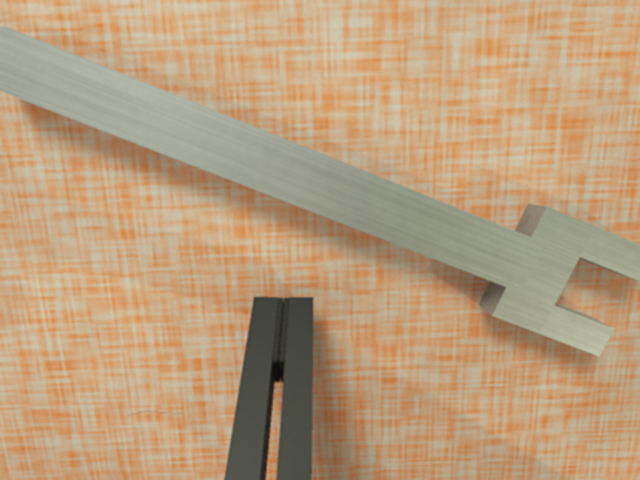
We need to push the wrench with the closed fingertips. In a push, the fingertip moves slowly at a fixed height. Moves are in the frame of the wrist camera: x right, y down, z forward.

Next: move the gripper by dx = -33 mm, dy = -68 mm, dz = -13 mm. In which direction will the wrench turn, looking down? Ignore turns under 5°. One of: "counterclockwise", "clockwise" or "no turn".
clockwise

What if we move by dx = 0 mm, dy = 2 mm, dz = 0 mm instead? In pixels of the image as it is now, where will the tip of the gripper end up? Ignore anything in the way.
(283, 314)
